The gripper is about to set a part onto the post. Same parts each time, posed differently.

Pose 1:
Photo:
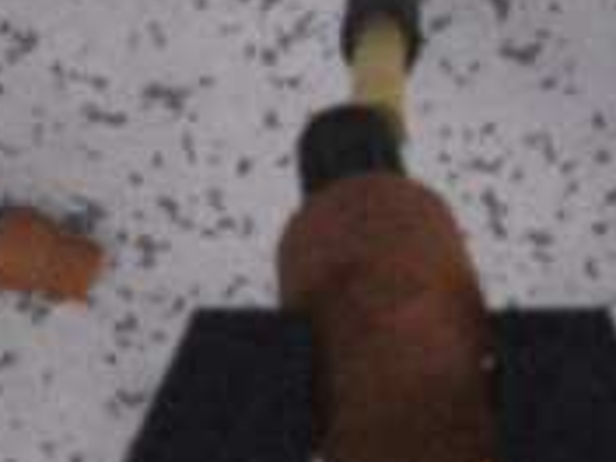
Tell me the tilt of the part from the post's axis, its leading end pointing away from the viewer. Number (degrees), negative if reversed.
-5
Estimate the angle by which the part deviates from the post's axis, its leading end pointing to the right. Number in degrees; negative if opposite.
-9
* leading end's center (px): (346,147)

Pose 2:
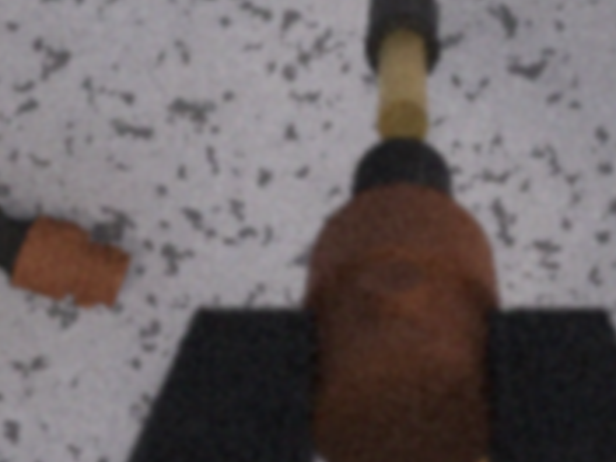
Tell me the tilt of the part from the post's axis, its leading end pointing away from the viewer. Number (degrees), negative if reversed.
0
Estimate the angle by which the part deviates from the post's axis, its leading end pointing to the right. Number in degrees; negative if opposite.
0
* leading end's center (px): (402,182)
